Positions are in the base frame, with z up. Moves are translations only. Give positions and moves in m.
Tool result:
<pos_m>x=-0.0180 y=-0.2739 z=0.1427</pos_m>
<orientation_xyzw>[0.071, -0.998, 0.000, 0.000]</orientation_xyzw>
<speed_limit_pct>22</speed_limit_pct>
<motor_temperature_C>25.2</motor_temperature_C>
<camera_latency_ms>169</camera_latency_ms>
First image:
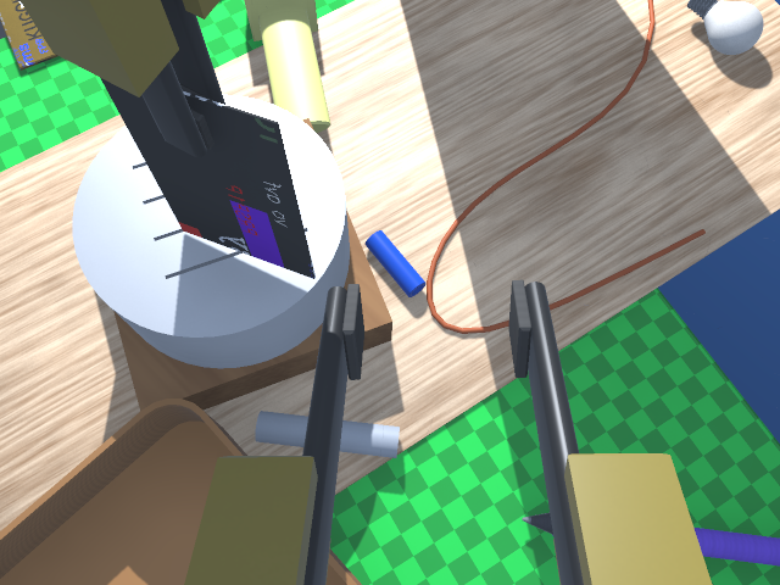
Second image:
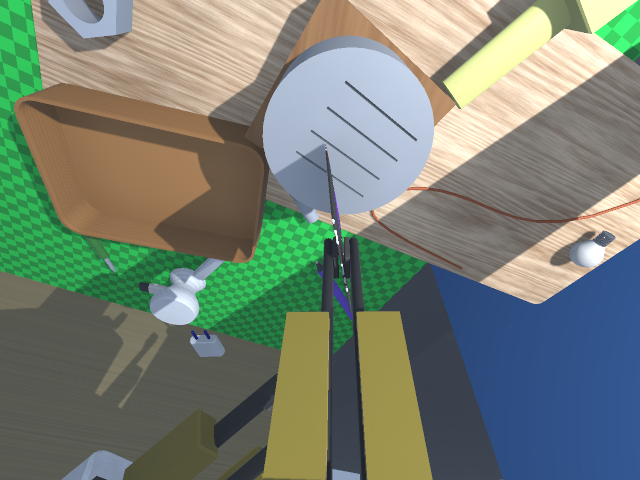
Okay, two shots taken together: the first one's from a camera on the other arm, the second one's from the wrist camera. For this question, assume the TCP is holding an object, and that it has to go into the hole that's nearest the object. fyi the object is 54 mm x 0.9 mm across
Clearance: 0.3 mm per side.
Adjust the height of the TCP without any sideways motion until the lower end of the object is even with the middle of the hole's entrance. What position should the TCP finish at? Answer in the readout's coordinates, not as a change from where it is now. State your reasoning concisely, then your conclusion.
Now at x=-0.0180 y=-0.2739 z=0.1427
Move by x=0.0000 y=0.0000 z=-0.0026
x: -0.0180 + 0.0000 = -0.0180
y: -0.2739 + 0.0000 = -0.2739
z: 0.1427 - 0.0026 = 0.1401
So: x=-0.0180 y=-0.2739 z=0.1401
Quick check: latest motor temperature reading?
25.2 C
